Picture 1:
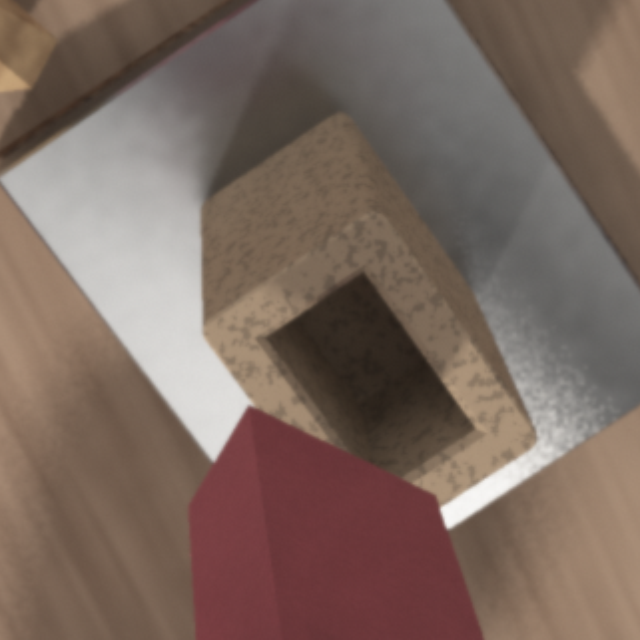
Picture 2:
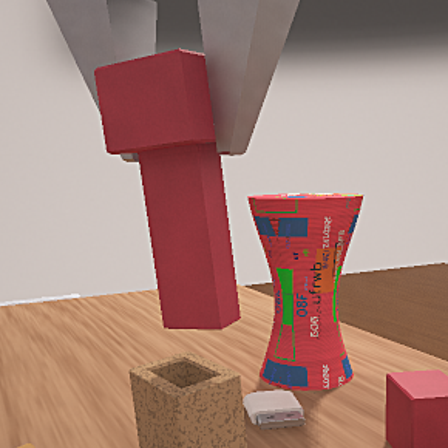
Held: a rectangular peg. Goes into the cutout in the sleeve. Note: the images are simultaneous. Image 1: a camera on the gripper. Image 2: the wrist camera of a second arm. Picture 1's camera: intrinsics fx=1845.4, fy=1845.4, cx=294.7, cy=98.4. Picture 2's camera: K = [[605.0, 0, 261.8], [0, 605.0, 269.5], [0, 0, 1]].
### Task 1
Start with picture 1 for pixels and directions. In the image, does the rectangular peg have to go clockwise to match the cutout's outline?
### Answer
Yes.
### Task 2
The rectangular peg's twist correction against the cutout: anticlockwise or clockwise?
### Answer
The twist correction is clockwise.
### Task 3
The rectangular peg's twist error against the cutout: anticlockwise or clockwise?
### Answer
The twist error is anticlockwise.
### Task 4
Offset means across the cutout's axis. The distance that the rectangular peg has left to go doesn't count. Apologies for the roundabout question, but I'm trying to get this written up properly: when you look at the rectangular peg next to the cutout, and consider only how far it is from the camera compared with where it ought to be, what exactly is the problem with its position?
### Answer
It's too far from the camera
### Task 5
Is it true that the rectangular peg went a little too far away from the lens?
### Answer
Yes
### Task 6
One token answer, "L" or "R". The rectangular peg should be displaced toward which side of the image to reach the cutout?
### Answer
R
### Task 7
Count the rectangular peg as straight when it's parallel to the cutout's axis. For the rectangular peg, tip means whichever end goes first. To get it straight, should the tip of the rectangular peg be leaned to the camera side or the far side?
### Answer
Lean it 3° to the far side.
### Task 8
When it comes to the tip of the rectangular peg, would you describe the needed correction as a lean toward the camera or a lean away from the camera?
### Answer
Away
